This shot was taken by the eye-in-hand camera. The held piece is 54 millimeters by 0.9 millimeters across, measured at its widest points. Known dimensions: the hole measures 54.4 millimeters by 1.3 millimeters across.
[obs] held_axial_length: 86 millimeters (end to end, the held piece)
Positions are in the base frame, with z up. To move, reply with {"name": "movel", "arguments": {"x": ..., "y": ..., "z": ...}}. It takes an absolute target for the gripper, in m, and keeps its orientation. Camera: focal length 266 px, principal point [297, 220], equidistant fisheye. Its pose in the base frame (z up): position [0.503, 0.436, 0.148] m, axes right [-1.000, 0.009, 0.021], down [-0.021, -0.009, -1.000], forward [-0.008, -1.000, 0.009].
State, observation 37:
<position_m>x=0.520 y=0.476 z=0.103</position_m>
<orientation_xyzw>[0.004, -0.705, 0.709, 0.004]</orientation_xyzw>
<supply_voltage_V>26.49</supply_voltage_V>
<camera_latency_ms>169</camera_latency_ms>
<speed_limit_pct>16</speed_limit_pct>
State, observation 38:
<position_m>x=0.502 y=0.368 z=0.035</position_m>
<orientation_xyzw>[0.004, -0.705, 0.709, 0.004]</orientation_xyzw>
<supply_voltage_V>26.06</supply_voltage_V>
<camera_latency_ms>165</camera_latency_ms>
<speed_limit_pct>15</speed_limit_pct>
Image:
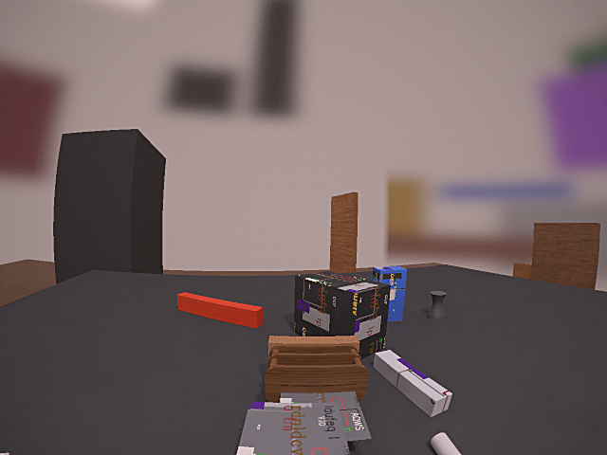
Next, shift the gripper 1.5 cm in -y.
{"name": "movel", "arguments": {"x": 0.502, "y": 0.353, "z": 0.035}}
